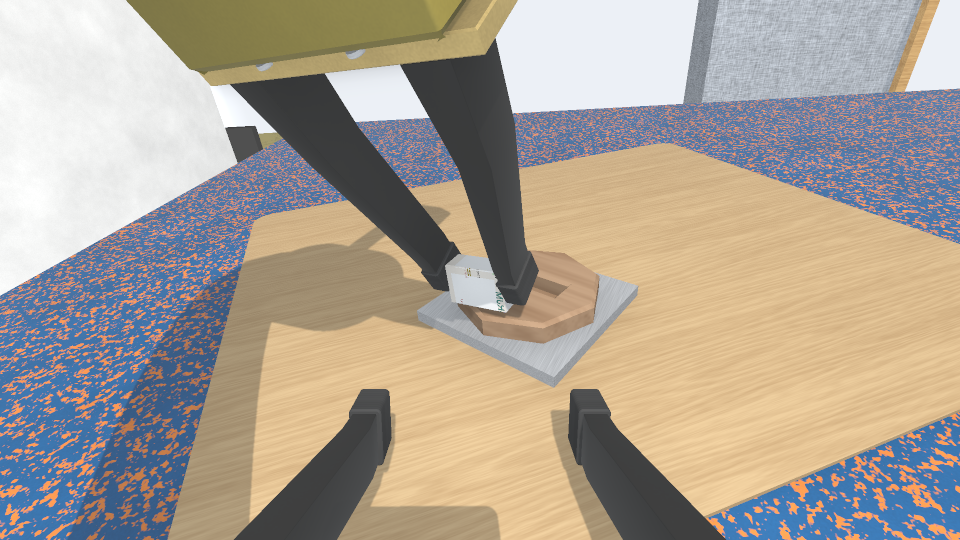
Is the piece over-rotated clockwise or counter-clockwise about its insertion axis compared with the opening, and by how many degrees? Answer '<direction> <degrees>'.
counter-clockwise 11
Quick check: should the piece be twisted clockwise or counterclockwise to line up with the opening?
clockwise
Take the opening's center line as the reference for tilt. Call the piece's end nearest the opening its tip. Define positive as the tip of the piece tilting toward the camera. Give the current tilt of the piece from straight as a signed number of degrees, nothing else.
3
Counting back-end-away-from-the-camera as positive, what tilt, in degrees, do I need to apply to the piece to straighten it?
-3 degrees
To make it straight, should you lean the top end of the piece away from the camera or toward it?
toward
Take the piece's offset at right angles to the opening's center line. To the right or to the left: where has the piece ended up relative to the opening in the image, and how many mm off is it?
To the left, 25.9 mm
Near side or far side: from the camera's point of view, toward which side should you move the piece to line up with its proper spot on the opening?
Far side
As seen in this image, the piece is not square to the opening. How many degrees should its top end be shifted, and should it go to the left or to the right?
3 degrees, to the right
